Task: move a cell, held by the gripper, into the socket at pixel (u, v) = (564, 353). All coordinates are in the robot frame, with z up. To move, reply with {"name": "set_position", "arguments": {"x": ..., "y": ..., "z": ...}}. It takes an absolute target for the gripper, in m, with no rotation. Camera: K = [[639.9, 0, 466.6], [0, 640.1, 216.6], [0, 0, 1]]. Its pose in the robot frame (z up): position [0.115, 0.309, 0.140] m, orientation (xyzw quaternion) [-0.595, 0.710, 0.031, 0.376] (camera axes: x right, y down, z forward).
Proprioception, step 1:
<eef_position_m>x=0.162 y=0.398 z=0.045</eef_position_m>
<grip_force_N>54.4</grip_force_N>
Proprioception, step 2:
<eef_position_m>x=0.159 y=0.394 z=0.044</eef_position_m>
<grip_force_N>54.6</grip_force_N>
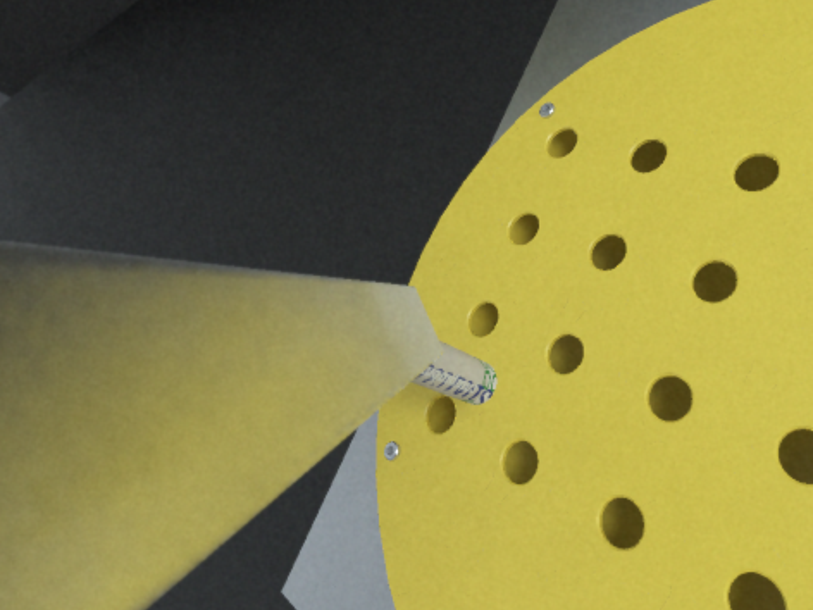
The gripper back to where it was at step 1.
{"name": "set_position", "arguments": {"x": 0.162, "y": 0.398, "z": 0.045}}
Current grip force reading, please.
54.6 N
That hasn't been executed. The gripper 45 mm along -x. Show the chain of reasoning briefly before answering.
Now at x=0.159 y=0.394 z=0.044
Move by x=-0.045 y=0.000 z=0.000
x: 0.159 - 0.045 = 0.114
y: 0.394 + 0.000 = 0.394
z: 0.044 + 0.000 = 0.044
=> {"name": "set_position", "arguments": {"x": 0.114, "y": 0.394, "z": 0.044}}
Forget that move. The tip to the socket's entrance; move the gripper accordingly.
{"name": "set_position", "arguments": {"x": 0.171, "y": 0.383, "z": 0.018}}
